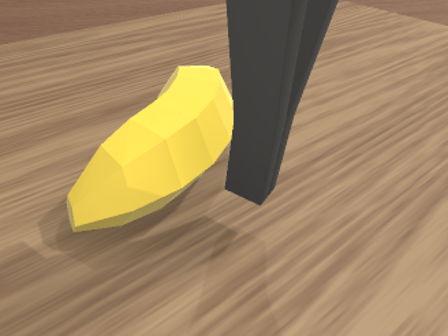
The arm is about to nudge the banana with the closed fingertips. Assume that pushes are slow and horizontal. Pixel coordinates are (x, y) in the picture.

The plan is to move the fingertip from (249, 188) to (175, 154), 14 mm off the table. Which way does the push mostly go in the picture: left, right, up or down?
left

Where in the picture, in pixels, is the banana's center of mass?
(175, 128)

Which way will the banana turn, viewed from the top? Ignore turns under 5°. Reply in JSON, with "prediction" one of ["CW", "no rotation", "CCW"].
{"prediction": "CW"}
